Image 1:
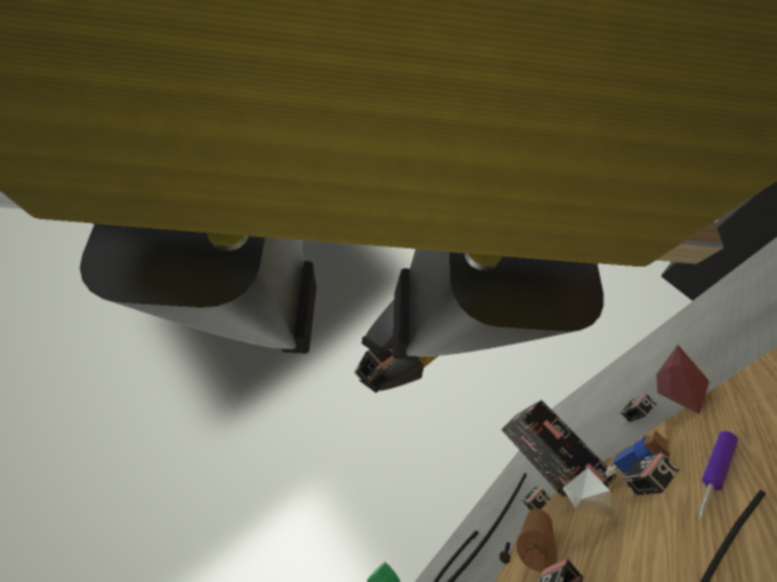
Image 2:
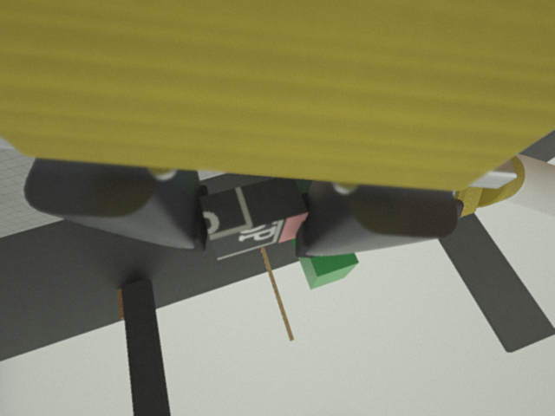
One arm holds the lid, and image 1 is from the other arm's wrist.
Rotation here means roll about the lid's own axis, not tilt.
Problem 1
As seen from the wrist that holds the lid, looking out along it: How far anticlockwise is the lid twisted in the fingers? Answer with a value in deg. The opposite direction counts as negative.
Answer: 21
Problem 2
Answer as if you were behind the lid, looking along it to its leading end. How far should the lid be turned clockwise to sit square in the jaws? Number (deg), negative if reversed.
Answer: 21
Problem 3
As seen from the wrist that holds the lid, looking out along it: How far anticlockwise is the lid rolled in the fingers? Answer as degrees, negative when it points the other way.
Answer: 21
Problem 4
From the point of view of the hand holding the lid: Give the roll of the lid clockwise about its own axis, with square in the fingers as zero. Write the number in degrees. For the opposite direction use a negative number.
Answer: -21
